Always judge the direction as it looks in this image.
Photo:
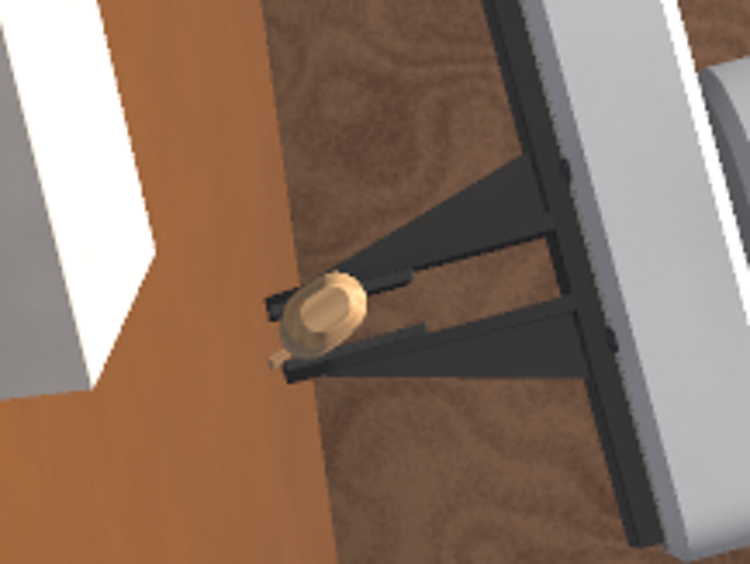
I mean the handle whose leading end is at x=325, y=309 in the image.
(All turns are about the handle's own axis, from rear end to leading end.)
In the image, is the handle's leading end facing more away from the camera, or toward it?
Toward
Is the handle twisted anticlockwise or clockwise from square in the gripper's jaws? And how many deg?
Anticlockwise, 18°
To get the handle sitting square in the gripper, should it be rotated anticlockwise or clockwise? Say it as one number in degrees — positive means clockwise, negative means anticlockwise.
+18
